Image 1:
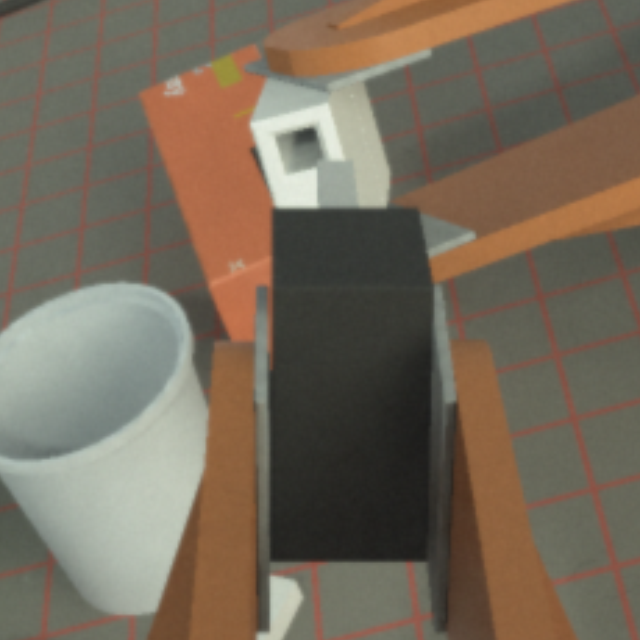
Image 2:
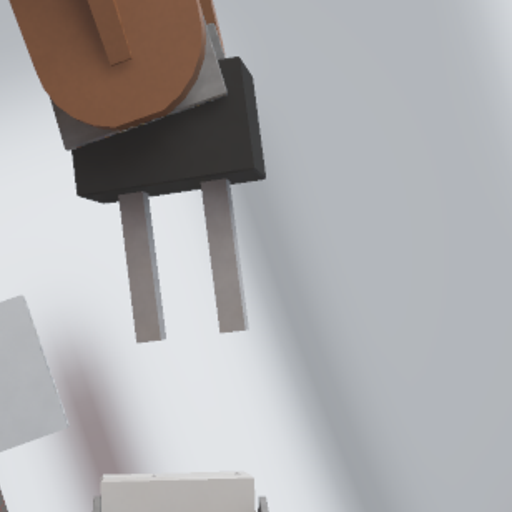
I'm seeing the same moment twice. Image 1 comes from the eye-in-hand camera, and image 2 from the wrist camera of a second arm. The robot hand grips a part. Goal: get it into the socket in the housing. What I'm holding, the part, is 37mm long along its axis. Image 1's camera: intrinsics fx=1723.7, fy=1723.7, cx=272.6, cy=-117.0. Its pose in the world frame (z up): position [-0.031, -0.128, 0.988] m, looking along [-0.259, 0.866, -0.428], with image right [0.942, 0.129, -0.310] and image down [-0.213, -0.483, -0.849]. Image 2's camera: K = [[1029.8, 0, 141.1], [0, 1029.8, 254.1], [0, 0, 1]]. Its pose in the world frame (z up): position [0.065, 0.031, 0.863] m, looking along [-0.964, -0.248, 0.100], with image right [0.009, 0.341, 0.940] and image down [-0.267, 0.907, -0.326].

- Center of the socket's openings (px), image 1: (314, 201)
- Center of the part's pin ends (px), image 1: (334, 232)
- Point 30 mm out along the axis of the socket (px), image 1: (290, 309)
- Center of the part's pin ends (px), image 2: (192, 336)
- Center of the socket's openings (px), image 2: (175, 474)
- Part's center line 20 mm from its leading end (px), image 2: (175, 196)
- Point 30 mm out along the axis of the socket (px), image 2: (169, 266)
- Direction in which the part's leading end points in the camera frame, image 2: [0.12, 0.99, -0.06]
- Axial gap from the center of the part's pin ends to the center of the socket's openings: 19 mm
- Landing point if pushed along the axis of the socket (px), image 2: (197, 476)
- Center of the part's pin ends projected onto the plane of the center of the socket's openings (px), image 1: (346, 170)
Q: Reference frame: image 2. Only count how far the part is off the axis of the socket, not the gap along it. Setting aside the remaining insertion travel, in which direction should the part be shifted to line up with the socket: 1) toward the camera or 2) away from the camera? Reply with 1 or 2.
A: 2
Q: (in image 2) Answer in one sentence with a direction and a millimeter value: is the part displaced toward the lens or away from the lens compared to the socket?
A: It is displaced 4 mm toward the lens.
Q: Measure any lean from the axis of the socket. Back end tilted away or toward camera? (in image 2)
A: toward
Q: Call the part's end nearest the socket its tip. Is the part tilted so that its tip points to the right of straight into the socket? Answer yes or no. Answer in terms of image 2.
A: yes
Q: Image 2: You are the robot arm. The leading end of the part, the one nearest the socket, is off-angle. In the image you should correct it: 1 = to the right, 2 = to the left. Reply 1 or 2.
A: 2
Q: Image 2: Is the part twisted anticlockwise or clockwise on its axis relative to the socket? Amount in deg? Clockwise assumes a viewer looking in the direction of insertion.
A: 17° clockwise
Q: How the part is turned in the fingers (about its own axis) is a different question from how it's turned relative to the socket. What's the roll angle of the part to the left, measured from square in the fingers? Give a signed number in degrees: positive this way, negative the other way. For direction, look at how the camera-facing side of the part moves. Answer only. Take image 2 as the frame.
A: 0
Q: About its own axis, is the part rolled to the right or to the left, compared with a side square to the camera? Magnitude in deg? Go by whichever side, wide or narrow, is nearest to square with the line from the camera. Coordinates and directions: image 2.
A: 11° left
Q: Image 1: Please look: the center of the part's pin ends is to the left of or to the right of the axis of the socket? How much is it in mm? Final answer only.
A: 3 mm right
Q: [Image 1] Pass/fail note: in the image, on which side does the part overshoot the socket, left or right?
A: Right
